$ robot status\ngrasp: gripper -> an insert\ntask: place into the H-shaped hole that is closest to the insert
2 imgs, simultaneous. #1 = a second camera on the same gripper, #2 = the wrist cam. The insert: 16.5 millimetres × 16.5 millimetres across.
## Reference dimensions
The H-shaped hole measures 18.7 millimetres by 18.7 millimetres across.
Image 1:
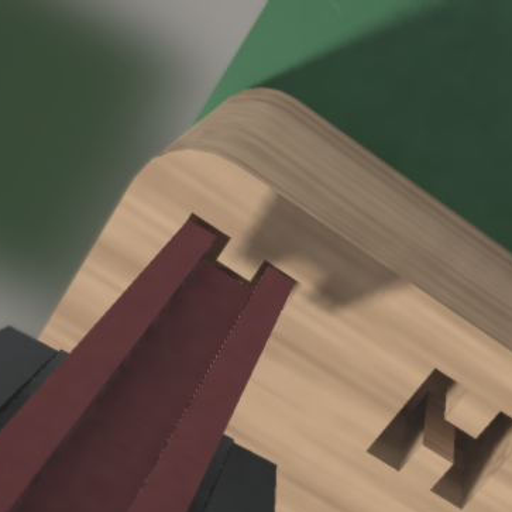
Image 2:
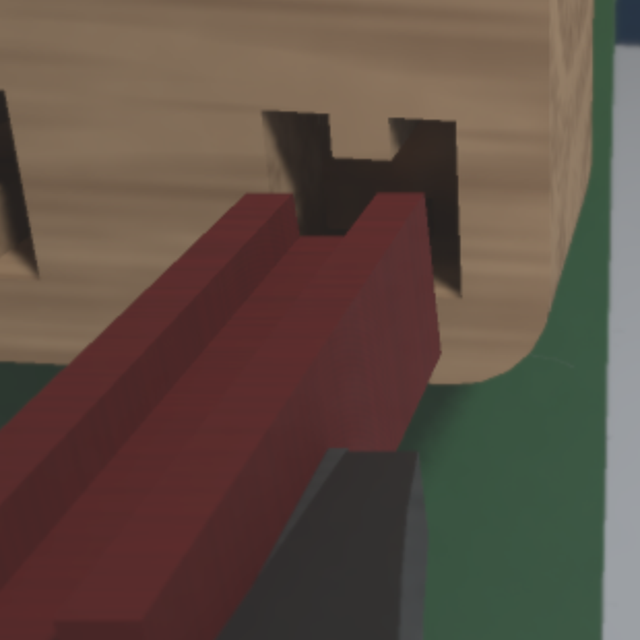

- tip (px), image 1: [216, 296]
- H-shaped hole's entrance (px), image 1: [216, 295]
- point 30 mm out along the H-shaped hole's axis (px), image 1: [150, 394]
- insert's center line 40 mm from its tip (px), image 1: [112, 456]
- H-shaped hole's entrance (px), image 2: [364, 207]
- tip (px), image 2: [346, 275]
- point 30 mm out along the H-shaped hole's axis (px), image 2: [270, 333]
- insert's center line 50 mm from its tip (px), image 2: [130, 583]
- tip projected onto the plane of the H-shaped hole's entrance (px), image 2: [367, 245]
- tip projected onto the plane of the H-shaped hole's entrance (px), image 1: [230, 275]

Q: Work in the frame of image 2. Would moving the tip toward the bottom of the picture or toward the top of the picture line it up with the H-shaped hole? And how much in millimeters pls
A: up, 4.1 mm

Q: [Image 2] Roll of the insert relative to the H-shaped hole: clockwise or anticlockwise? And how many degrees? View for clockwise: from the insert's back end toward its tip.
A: anticlockwise, 3°

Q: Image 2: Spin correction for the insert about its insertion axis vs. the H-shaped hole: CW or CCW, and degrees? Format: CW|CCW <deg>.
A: CW 3
